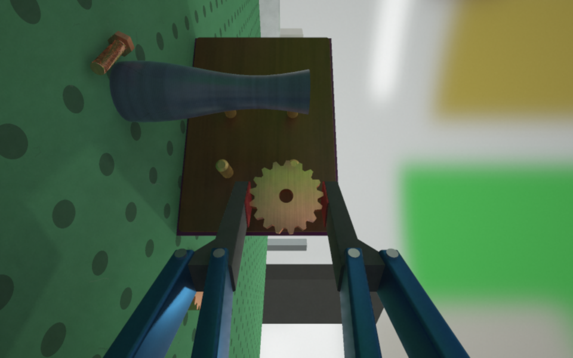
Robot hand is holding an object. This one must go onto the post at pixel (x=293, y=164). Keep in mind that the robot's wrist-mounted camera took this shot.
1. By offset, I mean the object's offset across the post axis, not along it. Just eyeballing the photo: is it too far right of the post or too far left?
It's too far left.
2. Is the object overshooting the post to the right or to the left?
left
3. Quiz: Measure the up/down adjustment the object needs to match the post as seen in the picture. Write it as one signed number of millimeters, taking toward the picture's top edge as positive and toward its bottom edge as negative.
+20.7 mm
